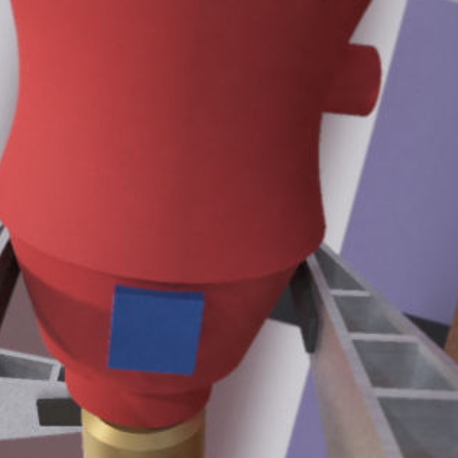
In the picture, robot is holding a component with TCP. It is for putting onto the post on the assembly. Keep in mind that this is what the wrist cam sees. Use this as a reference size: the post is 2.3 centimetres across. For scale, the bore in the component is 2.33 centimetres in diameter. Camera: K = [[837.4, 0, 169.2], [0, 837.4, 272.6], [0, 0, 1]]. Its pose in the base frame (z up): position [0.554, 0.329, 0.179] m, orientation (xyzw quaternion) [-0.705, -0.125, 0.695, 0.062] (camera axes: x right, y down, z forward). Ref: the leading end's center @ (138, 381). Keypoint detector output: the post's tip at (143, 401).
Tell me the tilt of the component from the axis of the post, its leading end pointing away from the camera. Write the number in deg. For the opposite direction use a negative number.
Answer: 1

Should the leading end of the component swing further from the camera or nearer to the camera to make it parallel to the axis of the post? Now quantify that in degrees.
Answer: 1° nearer

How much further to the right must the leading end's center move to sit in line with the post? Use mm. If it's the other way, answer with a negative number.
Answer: 0.9

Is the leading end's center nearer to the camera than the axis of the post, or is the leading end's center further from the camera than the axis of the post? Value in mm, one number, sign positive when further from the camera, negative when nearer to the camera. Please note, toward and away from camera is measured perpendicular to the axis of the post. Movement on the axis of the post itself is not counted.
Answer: 4.1

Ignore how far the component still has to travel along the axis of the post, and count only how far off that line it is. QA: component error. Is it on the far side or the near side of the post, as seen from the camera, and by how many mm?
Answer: Far side, 4.1 mm

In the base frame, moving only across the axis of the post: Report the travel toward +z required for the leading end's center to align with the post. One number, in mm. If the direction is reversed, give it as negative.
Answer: -1.4

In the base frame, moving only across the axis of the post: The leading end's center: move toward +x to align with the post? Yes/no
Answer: Yes

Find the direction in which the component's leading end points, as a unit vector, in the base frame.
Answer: [-0.40, -0.91, -0.13]

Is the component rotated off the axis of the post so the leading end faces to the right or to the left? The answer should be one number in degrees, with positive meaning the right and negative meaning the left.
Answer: -6

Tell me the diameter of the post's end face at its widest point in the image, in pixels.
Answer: 103

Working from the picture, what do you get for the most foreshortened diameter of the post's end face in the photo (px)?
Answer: 62

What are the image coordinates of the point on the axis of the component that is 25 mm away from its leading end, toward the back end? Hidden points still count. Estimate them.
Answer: (152, 264)

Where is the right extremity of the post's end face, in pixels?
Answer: (195, 400)

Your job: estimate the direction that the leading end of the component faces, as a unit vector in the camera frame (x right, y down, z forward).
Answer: [-0.11, 0.87, 0.48]

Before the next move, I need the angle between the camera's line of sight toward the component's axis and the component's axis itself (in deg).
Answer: 54

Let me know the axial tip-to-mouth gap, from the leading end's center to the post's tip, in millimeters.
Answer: 1.5

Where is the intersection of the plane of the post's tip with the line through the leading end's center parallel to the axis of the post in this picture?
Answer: (138, 388)

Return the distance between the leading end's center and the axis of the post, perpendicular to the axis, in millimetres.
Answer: 4.2
